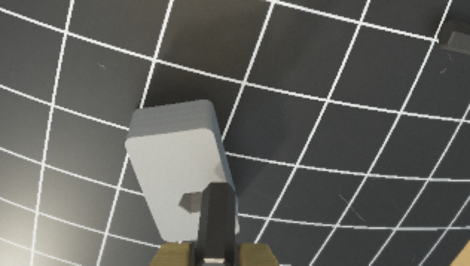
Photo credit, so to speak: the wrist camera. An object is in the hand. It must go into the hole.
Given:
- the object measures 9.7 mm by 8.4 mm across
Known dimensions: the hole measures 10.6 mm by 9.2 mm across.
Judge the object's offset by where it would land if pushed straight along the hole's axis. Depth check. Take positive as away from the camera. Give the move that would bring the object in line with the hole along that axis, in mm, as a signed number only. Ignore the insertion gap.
+9
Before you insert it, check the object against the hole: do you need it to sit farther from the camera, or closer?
Farther
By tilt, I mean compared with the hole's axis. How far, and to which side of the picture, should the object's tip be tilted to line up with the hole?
4° to the left
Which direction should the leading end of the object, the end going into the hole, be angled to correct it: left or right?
left
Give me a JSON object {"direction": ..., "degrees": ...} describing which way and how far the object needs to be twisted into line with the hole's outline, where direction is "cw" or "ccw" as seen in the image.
{"direction": "ccw", "degrees": 12}
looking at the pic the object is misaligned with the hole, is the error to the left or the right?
to the right
